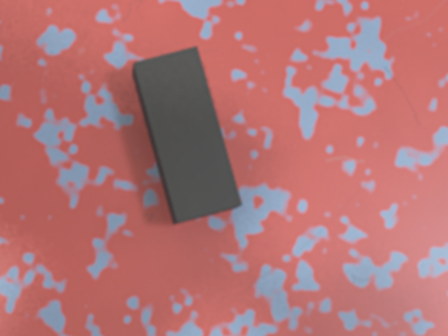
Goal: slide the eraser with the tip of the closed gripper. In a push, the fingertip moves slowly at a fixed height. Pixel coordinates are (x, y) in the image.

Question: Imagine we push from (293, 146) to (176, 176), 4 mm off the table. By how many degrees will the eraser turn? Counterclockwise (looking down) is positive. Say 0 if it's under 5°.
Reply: -48

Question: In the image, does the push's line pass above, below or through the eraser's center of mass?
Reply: Below it

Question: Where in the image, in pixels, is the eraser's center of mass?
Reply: (184, 137)

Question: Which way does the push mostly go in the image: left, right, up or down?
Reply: left
